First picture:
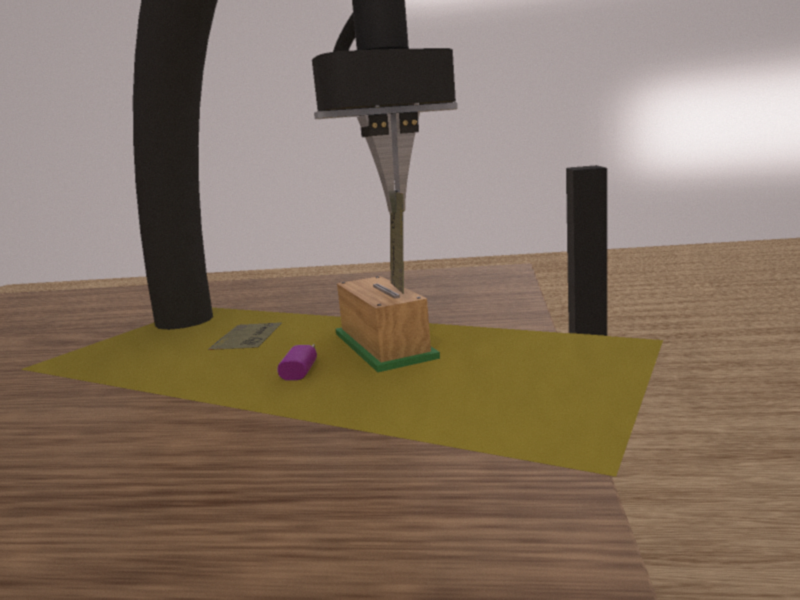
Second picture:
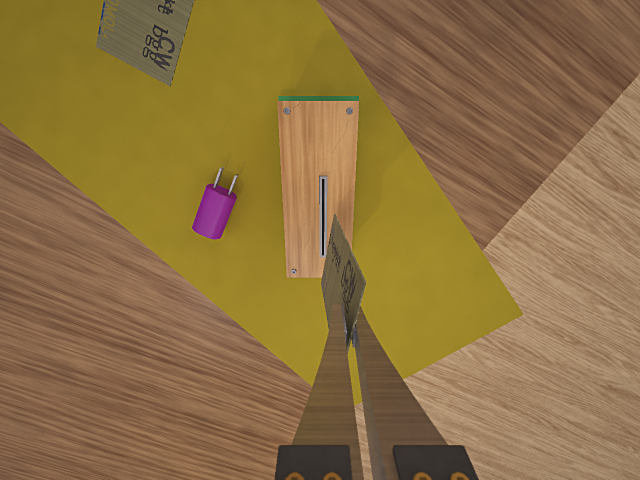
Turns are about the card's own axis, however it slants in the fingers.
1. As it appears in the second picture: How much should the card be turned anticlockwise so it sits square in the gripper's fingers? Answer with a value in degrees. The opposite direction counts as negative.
+9
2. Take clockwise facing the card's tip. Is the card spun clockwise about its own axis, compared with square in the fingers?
No
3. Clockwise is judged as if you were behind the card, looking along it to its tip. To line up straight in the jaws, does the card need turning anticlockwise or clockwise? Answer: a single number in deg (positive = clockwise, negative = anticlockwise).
-9
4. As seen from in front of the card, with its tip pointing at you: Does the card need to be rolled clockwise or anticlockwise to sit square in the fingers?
Clockwise
